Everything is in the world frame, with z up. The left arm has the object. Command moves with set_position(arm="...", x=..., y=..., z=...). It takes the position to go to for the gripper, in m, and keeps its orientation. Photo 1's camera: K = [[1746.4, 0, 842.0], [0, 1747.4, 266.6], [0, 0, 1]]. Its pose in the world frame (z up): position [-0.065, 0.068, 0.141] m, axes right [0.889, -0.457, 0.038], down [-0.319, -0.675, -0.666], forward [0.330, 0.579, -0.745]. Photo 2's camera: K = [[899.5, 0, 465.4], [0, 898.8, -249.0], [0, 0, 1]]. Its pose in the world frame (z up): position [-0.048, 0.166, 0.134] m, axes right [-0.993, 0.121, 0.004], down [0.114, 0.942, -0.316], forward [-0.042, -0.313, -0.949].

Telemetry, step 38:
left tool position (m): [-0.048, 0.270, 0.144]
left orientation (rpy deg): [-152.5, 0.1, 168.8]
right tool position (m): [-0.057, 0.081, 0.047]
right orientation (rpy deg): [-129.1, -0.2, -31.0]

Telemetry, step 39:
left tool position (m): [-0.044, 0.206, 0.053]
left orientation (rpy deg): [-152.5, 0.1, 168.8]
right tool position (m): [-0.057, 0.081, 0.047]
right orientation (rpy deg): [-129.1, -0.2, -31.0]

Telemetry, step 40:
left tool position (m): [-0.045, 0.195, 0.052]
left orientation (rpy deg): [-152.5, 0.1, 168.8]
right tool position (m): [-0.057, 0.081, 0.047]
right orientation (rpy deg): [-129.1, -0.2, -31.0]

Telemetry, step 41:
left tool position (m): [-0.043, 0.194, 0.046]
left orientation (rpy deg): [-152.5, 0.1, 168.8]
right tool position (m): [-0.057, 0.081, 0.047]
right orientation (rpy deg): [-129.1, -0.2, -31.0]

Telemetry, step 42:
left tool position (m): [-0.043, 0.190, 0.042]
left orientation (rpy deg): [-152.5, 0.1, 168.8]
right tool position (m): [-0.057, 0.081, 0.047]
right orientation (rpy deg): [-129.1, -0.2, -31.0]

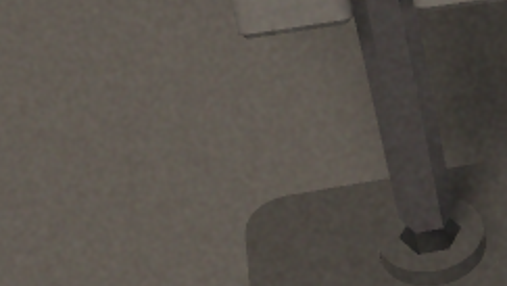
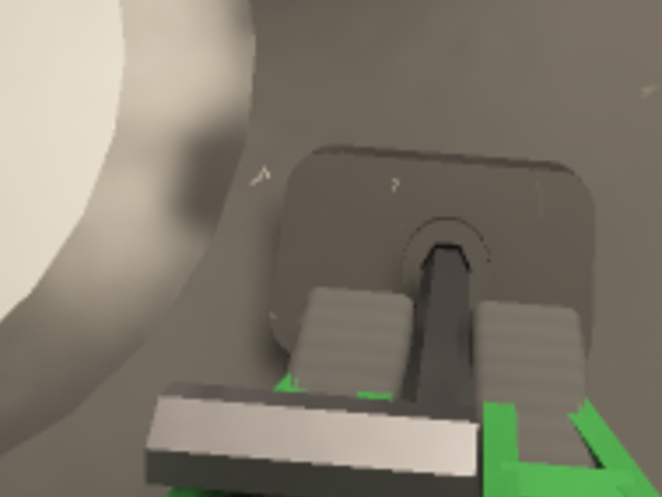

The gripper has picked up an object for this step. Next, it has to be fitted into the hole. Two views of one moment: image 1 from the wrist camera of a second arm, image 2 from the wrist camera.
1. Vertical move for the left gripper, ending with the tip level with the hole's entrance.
set_position(arm="left", x=-0.043, y=0.190, z=0.039)
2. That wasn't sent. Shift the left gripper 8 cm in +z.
set_position(arm="left", x=-0.043, y=0.190, z=0.122)
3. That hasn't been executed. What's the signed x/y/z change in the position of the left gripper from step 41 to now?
[0.000, -0.004, -0.004]
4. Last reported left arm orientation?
[-152.5, 0.1, 168.8]
